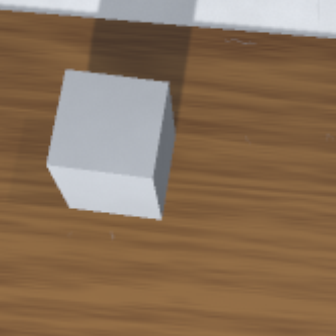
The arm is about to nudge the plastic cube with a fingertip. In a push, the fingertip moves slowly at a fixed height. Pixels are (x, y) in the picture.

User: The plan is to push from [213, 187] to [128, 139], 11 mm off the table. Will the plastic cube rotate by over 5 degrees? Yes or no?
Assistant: Yes
